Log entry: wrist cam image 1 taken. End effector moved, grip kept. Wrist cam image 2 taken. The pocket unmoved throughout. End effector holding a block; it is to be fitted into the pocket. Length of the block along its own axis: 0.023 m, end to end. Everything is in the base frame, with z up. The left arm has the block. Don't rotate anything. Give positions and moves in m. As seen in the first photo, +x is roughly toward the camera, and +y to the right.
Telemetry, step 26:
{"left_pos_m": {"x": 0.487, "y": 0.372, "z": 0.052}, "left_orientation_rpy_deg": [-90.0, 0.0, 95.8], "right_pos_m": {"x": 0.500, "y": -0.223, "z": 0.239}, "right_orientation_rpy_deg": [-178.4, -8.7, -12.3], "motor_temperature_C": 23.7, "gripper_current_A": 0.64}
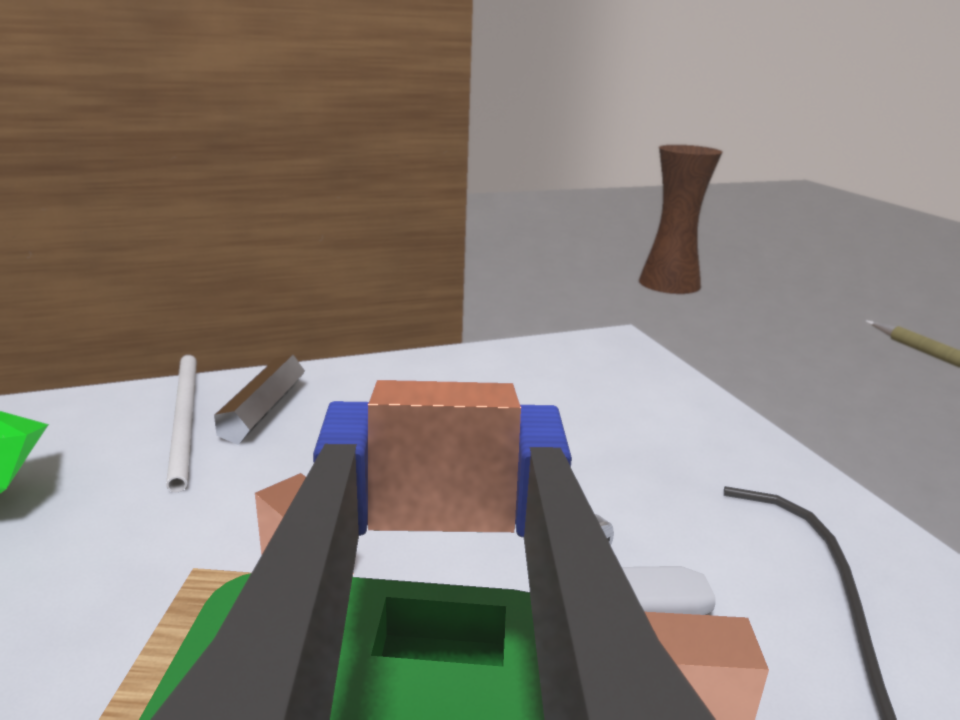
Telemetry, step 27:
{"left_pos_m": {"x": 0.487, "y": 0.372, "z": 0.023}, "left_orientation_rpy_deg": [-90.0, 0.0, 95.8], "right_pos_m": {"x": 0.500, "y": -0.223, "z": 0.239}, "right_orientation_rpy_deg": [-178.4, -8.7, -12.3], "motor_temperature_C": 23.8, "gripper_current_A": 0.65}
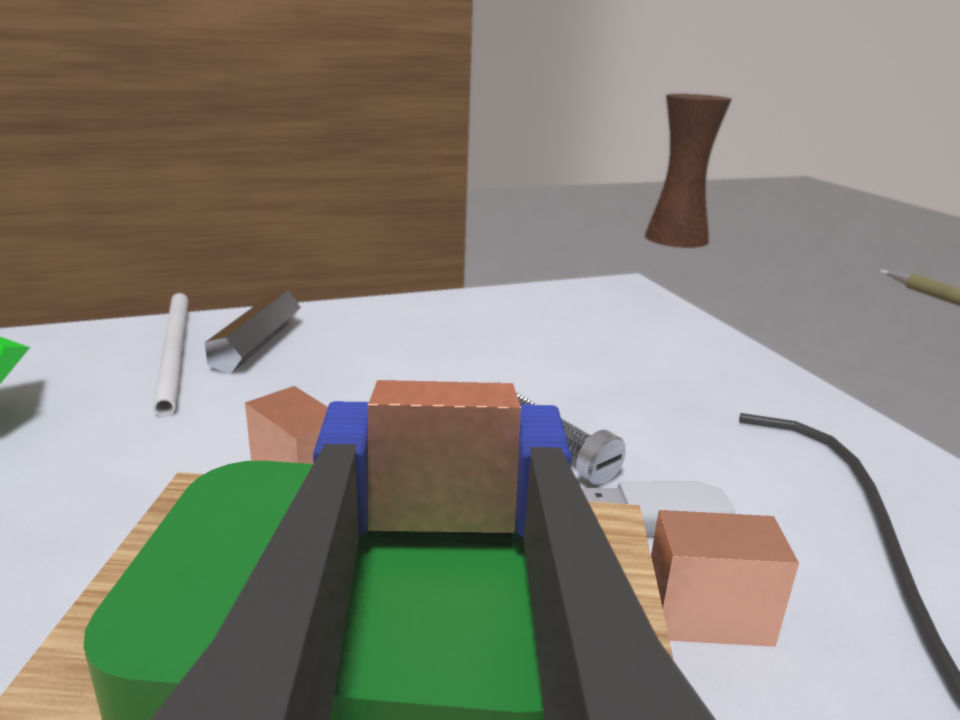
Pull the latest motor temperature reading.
23.8 C
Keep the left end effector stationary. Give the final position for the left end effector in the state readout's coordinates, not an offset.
{"x": 0.487, "y": 0.372, "z": 0.023}
